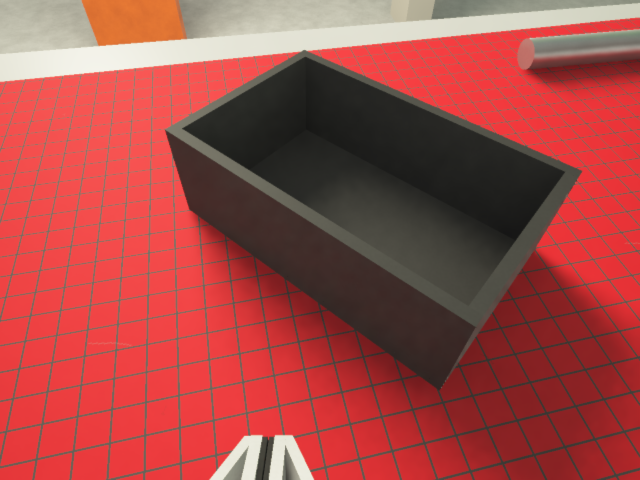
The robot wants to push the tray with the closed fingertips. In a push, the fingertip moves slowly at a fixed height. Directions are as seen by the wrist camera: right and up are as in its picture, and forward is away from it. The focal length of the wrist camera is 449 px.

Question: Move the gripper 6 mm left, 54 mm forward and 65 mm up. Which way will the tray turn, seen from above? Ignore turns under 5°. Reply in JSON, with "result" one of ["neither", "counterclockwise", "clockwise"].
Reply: {"result": "clockwise"}

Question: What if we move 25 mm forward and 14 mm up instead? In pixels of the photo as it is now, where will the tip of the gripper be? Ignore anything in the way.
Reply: (279, 363)

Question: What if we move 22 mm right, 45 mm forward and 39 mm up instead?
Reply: (352, 270)

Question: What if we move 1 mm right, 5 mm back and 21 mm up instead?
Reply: (272, 371)

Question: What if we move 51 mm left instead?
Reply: (45, 455)
